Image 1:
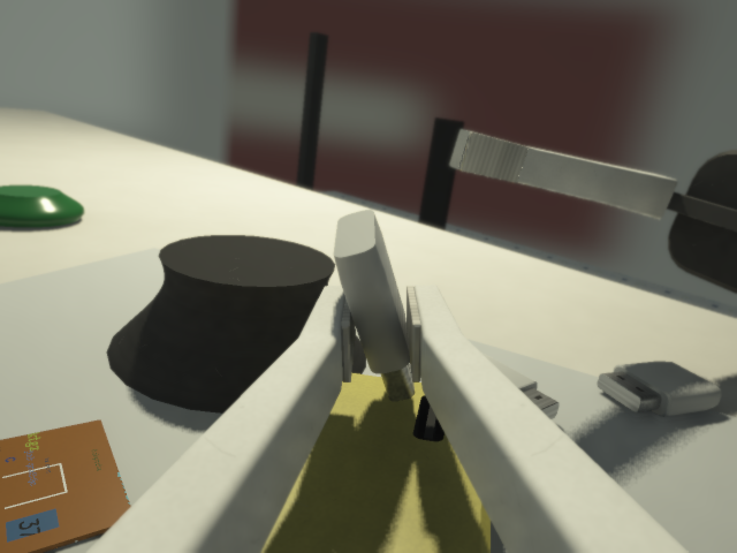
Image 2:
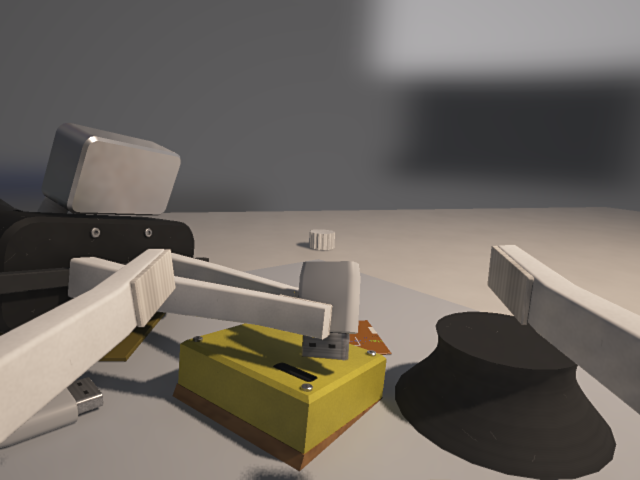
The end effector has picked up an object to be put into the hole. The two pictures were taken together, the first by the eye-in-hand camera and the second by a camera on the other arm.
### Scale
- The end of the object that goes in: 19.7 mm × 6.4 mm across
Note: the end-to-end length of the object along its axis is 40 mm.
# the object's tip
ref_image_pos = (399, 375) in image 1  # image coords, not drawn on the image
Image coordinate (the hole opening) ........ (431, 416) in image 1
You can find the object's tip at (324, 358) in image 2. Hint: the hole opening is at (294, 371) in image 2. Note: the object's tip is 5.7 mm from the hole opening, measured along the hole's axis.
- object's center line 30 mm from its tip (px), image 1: (367, 270)
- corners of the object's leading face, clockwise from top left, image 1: (386, 355), (409, 349), (415, 397), (389, 403)
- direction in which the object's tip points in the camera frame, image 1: [0.27, 0.86, 0.43]
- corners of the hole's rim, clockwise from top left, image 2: (270, 366), (281, 361), (319, 377), (309, 383)
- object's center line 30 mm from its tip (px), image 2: (329, 286)
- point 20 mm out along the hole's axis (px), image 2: (299, 324)
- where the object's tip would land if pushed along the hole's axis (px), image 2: (323, 371)
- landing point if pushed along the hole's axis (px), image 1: (398, 395)
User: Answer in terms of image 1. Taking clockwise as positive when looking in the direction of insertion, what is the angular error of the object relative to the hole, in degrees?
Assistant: -11°
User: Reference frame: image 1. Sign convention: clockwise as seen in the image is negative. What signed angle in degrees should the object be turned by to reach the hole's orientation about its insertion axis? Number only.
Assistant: -11
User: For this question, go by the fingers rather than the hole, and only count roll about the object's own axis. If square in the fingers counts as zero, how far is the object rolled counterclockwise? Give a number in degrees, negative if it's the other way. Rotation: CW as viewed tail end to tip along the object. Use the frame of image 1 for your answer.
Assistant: 1
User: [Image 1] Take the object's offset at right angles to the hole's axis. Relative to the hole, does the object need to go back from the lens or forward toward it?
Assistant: Forward toward the lens, 8 mm.
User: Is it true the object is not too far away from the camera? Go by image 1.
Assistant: No
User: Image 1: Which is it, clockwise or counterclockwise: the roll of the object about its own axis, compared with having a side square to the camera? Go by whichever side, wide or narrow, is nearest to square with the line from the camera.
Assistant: clockwise
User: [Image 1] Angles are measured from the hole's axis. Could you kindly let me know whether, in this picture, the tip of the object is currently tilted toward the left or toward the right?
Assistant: The tip is tilted toward the right.
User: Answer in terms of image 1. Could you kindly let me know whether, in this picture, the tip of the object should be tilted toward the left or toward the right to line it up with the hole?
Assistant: The tip should be tilted toward the left.
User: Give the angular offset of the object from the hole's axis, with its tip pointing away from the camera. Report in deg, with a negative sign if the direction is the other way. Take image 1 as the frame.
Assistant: 12
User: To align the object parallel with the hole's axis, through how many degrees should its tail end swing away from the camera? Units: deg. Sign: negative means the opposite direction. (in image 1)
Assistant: 12
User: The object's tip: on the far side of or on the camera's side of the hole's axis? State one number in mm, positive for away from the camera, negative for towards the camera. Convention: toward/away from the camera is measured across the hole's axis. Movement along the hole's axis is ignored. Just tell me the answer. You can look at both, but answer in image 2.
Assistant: 3
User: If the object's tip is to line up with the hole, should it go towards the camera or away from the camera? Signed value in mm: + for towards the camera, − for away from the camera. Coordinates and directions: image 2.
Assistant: 3
